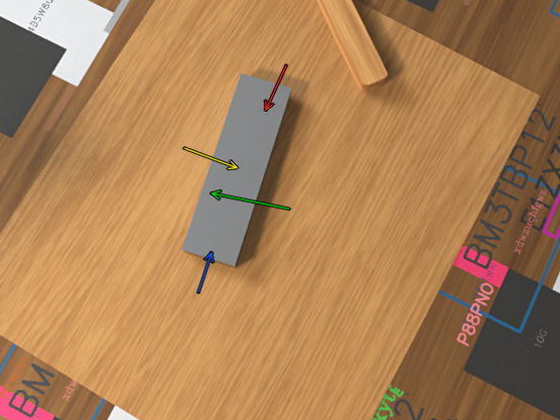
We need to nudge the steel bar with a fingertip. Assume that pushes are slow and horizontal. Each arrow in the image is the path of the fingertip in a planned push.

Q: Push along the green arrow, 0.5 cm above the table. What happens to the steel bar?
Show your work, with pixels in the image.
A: The push goes from [289, 208] to [211, 193].
In the image, it goes mostly left.
The center of mass is at [238, 169].
The push's line passes below the center of mass.
Pushing left, below the center of mass, turns it clockwise.
Answer: It slides, and turns clockwise by about 35° (seen from above).
